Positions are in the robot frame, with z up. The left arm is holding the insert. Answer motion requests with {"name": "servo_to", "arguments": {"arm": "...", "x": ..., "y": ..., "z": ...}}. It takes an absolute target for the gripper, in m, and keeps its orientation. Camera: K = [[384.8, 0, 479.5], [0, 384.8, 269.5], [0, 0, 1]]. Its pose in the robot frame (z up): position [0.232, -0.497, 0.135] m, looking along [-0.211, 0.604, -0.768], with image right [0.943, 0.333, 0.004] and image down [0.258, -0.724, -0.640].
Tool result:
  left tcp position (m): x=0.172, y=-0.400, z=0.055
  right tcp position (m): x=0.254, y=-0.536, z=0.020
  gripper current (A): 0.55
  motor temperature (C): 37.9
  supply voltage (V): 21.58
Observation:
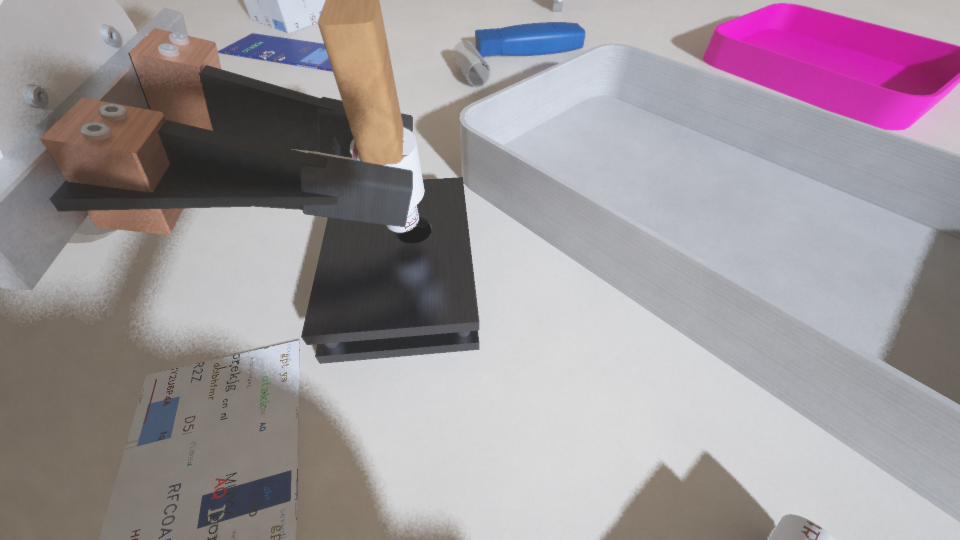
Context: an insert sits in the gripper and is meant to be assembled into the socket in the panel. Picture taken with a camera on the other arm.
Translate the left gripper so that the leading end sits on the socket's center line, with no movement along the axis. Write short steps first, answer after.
Now at x=0.172, y=-0.400, z=0.055
Move by x=0.001, y=0.006, z=0.000
x: 0.172 + 0.001 = 0.173
y: -0.400 + 0.006 = -0.394
z: 0.055 + 0.000 = 0.055
Answer: {"name": "servo_to", "arguments": {"arm": "left", "x": 0.173, "y": -0.394, "z": 0.055}}
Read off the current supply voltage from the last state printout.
21.58 V
